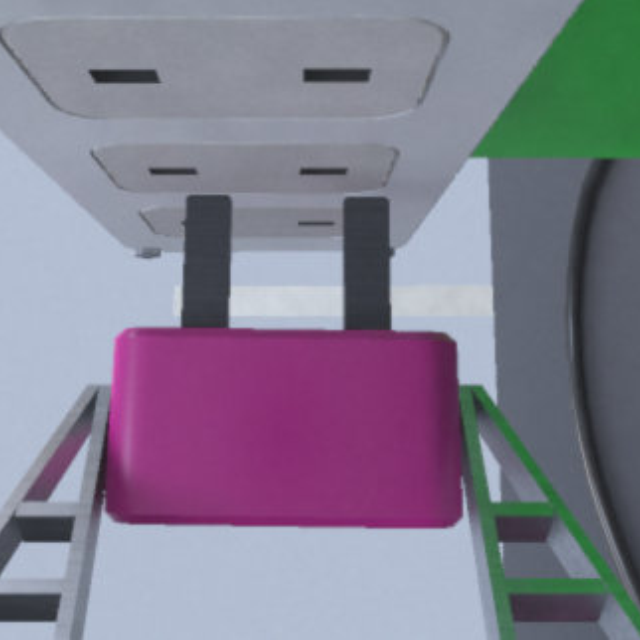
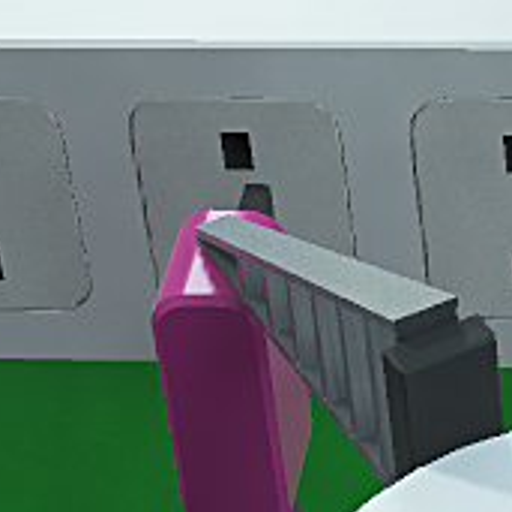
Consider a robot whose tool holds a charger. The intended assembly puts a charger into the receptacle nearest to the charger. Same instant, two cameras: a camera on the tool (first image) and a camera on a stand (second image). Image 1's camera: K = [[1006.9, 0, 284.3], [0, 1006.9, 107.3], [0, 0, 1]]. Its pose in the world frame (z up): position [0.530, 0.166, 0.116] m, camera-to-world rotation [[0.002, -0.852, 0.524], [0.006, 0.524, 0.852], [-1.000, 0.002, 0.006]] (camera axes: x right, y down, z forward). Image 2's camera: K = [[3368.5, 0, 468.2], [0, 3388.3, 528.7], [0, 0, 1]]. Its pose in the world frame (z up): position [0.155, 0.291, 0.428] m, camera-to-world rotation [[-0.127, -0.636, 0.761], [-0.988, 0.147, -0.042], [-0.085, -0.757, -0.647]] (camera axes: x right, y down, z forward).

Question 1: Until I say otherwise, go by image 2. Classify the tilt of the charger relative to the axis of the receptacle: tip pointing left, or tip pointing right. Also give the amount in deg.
0°
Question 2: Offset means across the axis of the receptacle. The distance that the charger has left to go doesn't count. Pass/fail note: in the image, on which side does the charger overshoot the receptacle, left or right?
Right
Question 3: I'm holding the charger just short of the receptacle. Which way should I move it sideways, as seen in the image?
Left.
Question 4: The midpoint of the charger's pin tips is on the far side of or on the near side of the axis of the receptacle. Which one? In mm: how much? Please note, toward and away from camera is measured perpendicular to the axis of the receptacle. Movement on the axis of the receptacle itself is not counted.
Far side, 4.0 mm
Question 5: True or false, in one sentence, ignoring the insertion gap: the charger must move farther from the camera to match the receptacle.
False, it must not move farther from the camera.
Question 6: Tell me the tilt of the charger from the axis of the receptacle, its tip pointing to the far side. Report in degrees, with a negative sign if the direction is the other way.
1
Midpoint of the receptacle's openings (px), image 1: (248, 171)
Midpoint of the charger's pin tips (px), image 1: (287, 198)
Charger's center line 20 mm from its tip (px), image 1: (285, 342)
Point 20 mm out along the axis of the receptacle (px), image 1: (246, 310)
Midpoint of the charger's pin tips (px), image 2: (268, 257)
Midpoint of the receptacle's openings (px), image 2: (246, 209)
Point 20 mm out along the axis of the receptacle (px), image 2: (221, 285)
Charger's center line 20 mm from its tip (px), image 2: (246, 332)
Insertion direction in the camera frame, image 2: [0.14, -0.65, 0.75]
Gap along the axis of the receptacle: 4.7 mm
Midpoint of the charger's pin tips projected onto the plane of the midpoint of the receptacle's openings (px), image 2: (274, 239)
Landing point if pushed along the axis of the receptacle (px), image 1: (287, 165)
